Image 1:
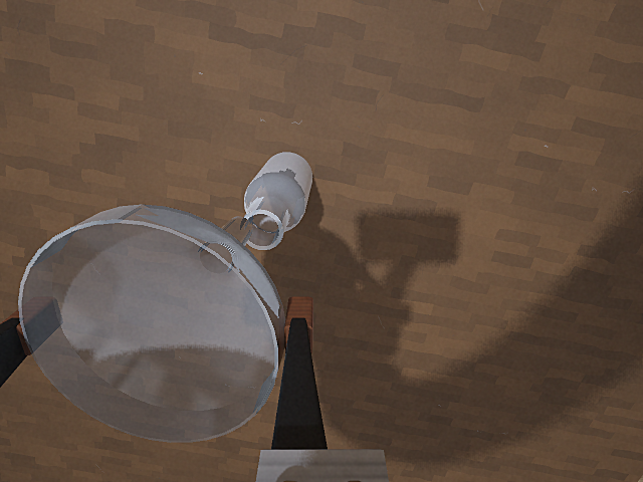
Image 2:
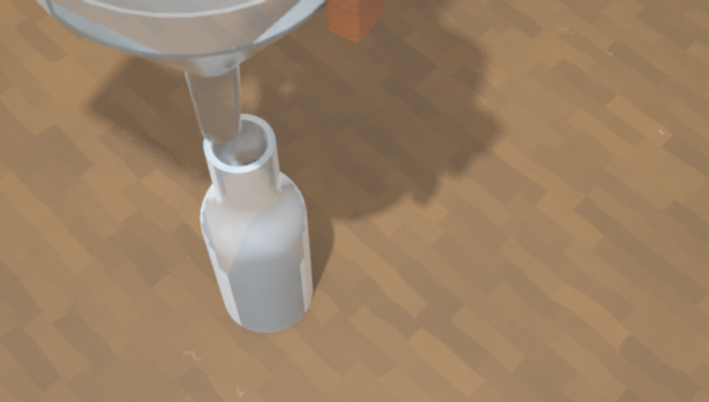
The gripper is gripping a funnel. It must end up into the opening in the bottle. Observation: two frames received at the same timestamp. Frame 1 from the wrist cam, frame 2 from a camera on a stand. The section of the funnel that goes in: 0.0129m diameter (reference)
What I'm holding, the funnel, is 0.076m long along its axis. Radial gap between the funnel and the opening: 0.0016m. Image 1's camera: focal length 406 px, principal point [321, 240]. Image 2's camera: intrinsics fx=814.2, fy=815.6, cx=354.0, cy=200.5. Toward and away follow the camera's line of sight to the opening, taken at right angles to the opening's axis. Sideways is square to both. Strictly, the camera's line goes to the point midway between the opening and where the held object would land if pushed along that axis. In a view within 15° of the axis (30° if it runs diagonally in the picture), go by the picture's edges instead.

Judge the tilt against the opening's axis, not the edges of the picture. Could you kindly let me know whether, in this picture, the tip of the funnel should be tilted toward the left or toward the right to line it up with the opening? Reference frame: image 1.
The tip should be tilted toward the left.
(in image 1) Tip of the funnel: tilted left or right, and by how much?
Right by 3°
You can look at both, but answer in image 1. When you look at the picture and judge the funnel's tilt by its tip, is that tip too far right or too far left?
The tip is too far right.
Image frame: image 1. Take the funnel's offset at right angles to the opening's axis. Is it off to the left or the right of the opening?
left
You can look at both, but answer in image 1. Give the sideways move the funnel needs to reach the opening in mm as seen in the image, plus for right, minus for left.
+8.5 mm
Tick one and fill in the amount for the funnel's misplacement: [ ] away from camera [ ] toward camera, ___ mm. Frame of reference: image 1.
Toward camera, 6.0 mm
